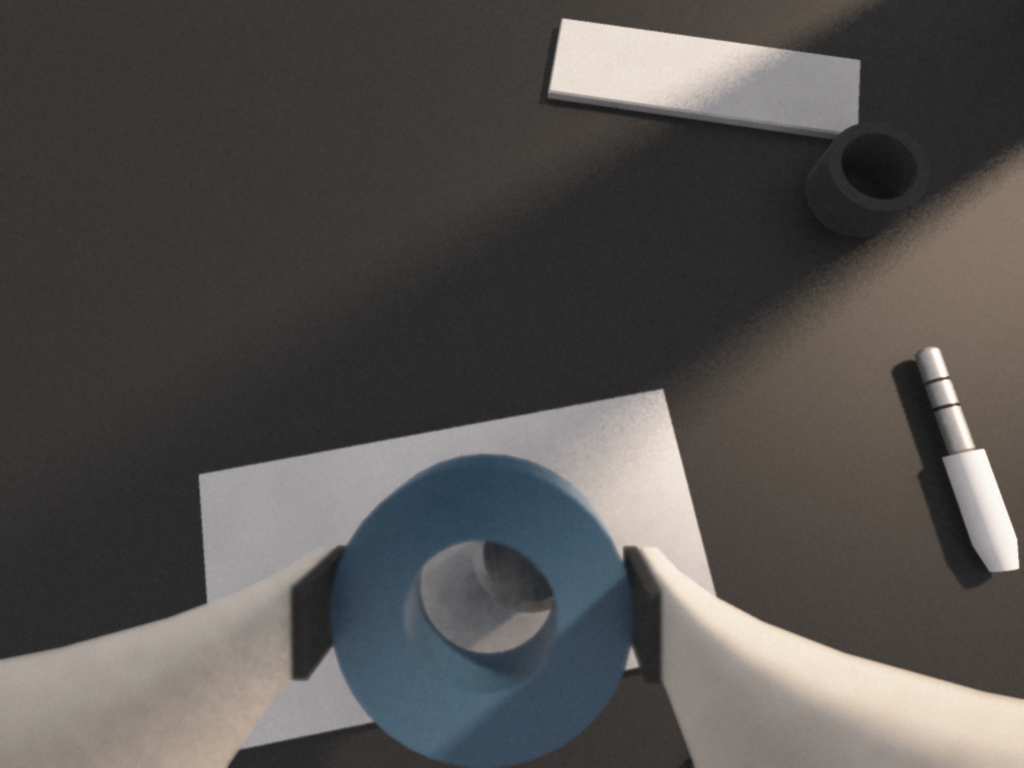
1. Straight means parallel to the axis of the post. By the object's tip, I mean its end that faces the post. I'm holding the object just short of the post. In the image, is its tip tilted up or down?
Up

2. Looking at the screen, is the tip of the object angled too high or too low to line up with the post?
Too high

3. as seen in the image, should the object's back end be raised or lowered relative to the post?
it should be raised.

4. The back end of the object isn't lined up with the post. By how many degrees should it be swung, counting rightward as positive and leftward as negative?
+2°

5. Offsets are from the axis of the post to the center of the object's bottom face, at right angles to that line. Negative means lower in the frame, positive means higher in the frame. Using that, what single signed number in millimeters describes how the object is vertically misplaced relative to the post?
-6 mm

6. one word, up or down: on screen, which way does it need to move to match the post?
up

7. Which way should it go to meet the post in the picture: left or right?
Right

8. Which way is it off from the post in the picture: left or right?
Left

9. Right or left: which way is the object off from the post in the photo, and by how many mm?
Left, 7 mm
